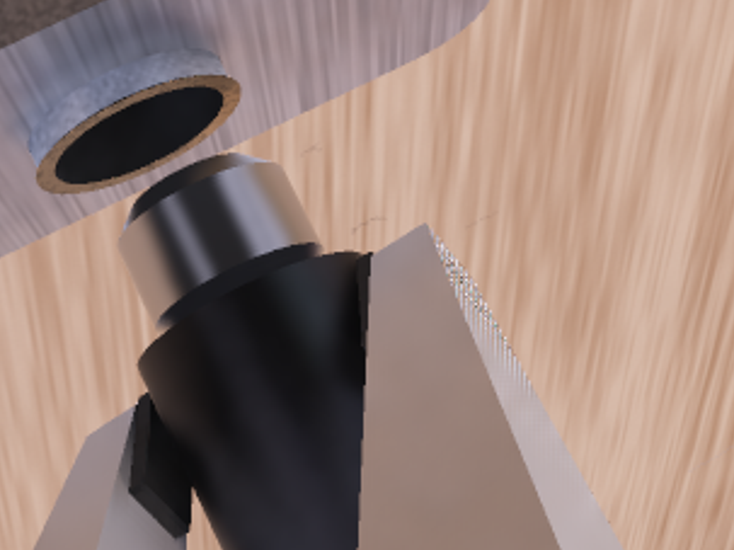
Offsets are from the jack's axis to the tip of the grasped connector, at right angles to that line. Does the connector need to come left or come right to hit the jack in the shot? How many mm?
Left, 2.2 mm
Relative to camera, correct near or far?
Far
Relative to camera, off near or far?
Near
